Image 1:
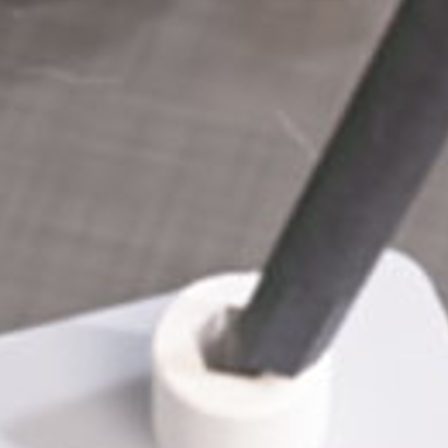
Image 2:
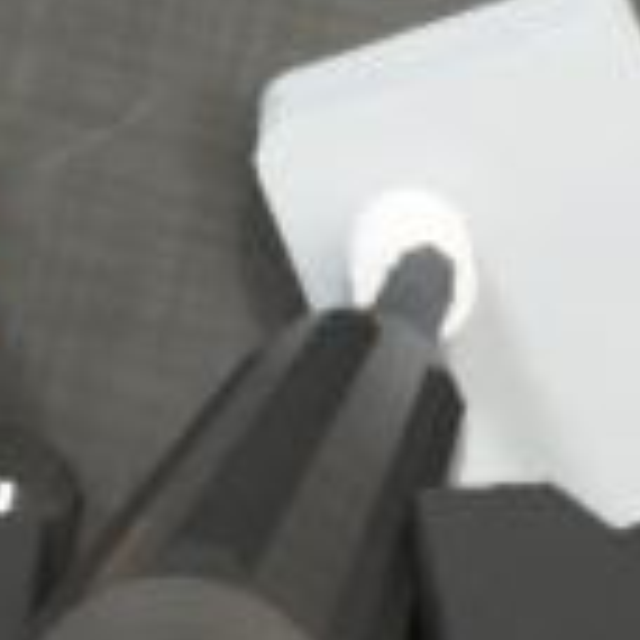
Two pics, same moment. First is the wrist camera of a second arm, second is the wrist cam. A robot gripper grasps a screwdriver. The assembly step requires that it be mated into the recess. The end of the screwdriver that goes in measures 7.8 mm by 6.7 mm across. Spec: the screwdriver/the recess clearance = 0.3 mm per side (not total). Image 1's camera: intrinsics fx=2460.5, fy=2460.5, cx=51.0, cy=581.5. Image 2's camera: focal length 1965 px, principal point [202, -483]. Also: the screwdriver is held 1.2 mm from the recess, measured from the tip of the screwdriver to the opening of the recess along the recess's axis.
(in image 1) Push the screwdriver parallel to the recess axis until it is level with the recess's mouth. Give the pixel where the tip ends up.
[274, 358]

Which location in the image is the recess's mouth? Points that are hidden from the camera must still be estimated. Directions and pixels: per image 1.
[240, 341]

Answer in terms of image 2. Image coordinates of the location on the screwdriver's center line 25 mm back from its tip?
[407, 315]

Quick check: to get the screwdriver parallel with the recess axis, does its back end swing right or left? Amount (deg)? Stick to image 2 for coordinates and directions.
5.8 deg right

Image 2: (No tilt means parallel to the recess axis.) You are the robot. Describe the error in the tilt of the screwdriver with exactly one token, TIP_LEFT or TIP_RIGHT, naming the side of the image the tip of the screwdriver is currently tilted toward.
TIP_RIGHT

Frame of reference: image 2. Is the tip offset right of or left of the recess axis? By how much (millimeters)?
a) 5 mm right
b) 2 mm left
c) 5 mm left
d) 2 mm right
d

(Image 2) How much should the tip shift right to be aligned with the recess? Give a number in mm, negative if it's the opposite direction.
-2

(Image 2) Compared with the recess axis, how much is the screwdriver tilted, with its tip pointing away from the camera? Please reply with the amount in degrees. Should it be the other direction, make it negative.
19.6

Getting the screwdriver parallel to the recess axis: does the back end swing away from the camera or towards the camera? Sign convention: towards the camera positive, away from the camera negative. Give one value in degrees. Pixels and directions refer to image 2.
-19.6

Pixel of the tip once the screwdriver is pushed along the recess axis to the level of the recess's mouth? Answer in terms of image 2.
[427, 268]

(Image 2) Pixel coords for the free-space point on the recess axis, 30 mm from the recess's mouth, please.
[426, 444]

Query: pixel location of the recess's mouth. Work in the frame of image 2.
[413, 290]

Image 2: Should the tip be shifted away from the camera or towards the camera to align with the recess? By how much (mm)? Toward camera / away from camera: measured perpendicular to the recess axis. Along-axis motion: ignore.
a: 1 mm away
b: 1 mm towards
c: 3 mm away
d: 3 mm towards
c

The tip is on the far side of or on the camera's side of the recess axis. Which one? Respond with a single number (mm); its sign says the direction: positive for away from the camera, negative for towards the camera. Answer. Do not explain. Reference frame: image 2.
-3

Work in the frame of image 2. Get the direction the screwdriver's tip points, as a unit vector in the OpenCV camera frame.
[0.19, 0.20, 0.96]

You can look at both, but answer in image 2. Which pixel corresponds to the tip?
[427, 273]

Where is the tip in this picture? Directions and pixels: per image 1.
[274, 349]

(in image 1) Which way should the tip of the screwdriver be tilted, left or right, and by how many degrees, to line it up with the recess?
Right, 19.0 degrees
